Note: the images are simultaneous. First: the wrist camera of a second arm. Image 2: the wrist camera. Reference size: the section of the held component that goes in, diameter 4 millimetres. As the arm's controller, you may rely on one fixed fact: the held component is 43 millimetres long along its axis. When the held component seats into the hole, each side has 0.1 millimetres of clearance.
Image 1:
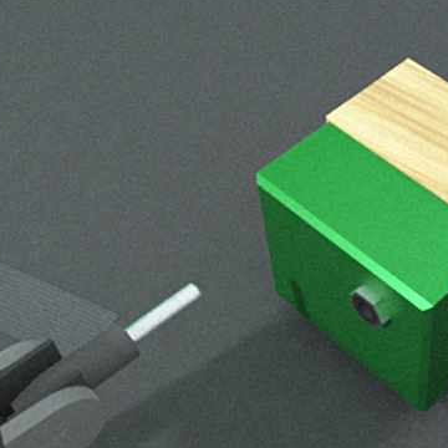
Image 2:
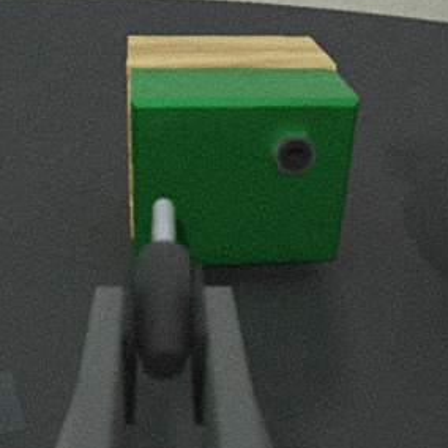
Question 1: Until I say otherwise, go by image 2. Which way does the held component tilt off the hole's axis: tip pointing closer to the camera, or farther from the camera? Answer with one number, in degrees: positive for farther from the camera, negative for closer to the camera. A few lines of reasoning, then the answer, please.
If it were straight, the held component would be seen about 30° from end-on
It's seen about 30° from end-on
Its back end leans 30 - 30 = 0°
Final answer: 0
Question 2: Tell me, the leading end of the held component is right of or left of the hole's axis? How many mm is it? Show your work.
Tip at [163, 207], hole at [295, 155]
Gap along the axis ≈ 20.6 mm
Pushed straight in, it lands at [159, 160]
Its miss has a component of 131.4 px left
Scale that way ≈ 4.54 px/mm
Offset = 131.4 / 4.54 = 28.9 mm
Final answer: 28.9 mm left
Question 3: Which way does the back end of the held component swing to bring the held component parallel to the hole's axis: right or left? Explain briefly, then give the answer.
Tip at [163, 207]
30 mm back along its center line: [163, 306]
If it were straight, that would be at [171, 306]
The difference has a component of 7.3 px left
At about 6.58 px/mm, that's 7.3 / 6.58 = 1.1 mm
Its back end leans asin(1.1 / 30) = 2° that way, so its tip points right
Final answer: Right
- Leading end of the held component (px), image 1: [197, 289]
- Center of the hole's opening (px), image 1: [365, 310]
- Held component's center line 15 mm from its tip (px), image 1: [139, 330]
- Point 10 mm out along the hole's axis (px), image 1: [331, 339]
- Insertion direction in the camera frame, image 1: [0.68, -0.58, 0.45]
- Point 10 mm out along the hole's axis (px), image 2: [305, 176]
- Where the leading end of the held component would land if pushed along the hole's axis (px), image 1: [268, 235]
